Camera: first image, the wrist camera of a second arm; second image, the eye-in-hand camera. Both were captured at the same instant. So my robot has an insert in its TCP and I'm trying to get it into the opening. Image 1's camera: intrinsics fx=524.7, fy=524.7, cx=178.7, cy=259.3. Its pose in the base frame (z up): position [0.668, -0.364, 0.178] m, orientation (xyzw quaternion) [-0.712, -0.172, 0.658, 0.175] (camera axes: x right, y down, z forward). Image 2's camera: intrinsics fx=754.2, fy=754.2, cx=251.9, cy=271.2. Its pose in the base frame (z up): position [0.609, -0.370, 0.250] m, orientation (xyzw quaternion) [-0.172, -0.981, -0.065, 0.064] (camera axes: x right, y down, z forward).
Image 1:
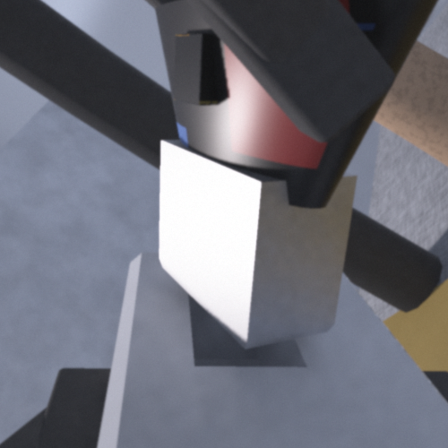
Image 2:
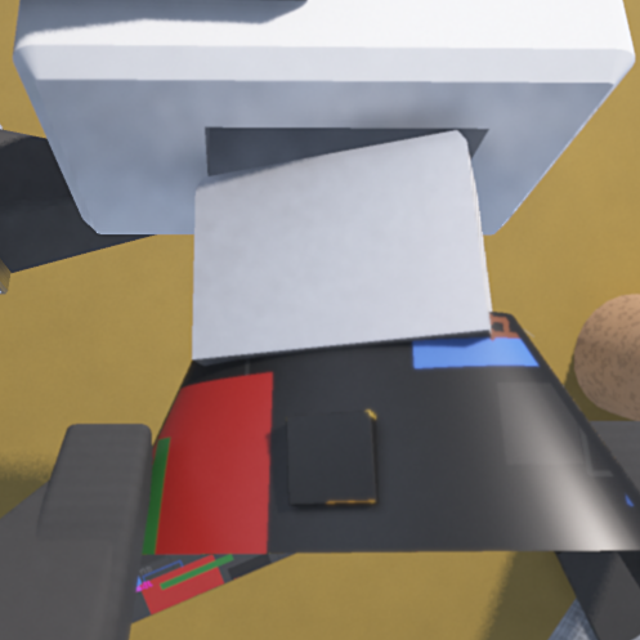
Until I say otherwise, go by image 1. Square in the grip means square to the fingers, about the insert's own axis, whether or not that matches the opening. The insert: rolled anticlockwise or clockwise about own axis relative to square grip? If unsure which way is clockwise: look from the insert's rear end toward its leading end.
Anticlockwise

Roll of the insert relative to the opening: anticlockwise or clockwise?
Anticlockwise

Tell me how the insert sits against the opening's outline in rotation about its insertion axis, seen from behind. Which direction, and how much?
Counterclockwise, 21.7 degrees

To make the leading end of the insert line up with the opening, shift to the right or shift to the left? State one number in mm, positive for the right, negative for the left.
+0.3

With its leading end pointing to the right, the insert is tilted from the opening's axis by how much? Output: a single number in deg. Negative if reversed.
-0.4

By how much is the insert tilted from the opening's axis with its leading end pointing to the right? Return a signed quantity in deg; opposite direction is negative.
-0.4
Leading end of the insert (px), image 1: x=235, y=295
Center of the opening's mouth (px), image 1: x=236, y=311
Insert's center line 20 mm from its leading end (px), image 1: x=244, y=170
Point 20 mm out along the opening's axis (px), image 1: x=244, y=189
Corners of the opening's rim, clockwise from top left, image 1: x=186, y=271, x=265, y=272, x=307, y=367, x=194, y=366
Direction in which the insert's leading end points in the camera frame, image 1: [-0.03, 0.93, 0.37]
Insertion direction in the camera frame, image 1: [-0.02, 0.93, 0.37]
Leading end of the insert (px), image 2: x=337, y=180
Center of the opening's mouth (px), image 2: x=339, y=160
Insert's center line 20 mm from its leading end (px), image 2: x=346, y=341
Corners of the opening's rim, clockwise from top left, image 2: x=204, y=127, x=489, y=128, x=453, y=189, x=208, y=188
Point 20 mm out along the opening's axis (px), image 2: x=347, y=317
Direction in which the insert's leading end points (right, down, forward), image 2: [-0.01, -0.94, 0.35]
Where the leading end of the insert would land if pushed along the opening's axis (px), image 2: x=336, y=159
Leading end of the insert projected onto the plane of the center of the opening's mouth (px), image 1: x=233, y=312

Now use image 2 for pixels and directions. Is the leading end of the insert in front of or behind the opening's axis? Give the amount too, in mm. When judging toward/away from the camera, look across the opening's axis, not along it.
0.5 mm in front

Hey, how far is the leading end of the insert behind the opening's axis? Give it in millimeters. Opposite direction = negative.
-0.5
